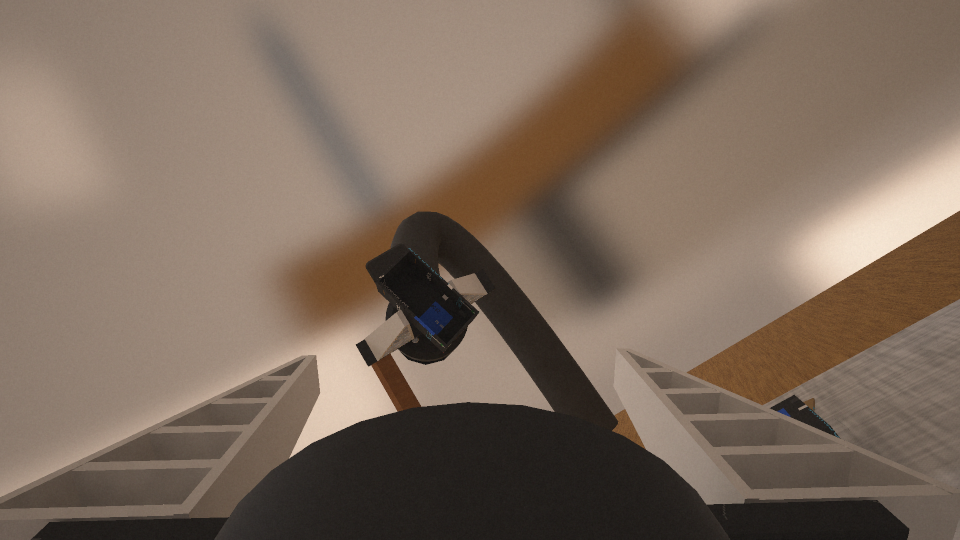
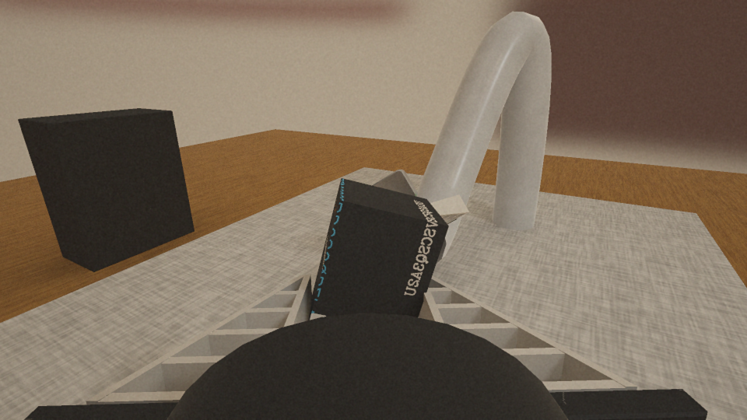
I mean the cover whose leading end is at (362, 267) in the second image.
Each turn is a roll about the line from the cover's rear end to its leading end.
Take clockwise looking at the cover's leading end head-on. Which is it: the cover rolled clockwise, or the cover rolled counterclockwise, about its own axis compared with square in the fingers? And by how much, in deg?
15.5 deg counterclockwise
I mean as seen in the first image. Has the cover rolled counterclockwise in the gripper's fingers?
Yes
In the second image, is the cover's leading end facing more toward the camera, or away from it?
Away
